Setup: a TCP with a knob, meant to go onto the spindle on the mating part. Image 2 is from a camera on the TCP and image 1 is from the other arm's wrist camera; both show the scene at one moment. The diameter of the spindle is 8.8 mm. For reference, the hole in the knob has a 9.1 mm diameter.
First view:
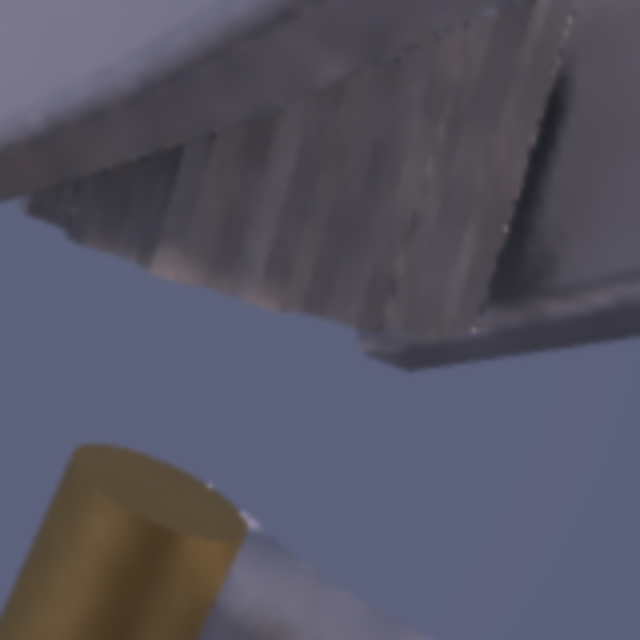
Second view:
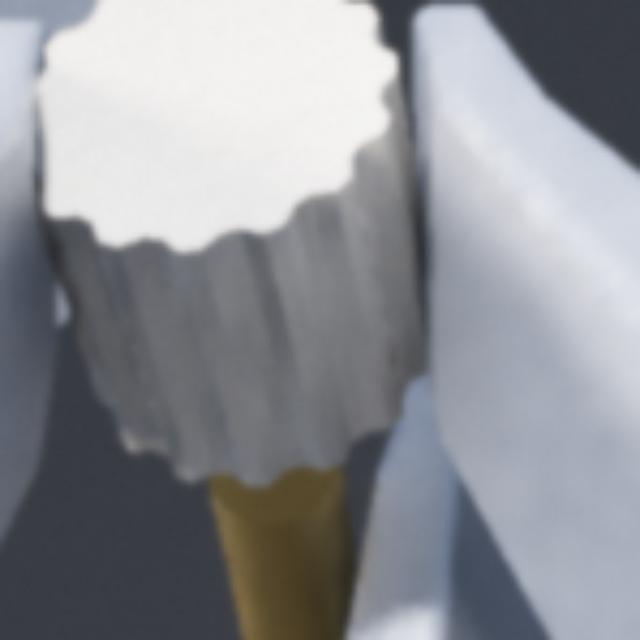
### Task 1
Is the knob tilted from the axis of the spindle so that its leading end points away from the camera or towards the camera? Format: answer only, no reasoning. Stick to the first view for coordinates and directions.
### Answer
Towards
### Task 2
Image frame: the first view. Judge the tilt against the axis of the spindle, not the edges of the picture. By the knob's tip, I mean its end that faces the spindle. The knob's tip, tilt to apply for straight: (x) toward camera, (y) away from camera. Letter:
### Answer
y
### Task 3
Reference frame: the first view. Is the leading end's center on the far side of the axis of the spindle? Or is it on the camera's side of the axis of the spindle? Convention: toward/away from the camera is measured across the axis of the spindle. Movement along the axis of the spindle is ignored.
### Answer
Far side
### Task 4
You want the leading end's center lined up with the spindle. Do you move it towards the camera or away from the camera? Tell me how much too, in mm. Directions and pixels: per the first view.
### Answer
2.6 mm towards
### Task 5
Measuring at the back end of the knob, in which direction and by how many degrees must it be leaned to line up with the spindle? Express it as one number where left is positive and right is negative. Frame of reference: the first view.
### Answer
-8°
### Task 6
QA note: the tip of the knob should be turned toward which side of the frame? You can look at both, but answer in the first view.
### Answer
Left
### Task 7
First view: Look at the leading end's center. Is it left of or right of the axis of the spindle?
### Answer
Left
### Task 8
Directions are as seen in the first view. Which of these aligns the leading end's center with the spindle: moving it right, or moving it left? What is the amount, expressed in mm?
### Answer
1.1 mm right
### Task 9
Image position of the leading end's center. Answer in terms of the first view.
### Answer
(241, 255)
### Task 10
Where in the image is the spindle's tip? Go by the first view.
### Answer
(160, 491)
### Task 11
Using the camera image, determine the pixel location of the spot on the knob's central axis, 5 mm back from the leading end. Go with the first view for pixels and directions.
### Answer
(271, 152)
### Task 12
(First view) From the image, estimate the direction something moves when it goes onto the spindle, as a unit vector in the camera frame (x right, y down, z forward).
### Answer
[-0.37, 0.89, 0.25]
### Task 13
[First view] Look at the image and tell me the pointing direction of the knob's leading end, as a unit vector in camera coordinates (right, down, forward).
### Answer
[-0.25, 0.95, 0.17]
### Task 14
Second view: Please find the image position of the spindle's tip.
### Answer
(273, 460)
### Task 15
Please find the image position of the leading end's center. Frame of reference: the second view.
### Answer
(268, 333)
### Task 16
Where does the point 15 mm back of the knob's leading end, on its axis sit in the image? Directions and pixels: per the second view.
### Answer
(225, 174)
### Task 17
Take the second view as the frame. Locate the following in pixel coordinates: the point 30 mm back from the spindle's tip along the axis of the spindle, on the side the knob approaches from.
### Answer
(225, 204)
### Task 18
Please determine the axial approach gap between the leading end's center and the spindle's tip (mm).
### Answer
11.2
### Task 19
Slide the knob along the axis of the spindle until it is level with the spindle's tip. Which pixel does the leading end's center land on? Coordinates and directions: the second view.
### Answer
(284, 421)
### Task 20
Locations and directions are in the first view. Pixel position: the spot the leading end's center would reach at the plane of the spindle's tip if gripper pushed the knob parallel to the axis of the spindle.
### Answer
(146, 465)
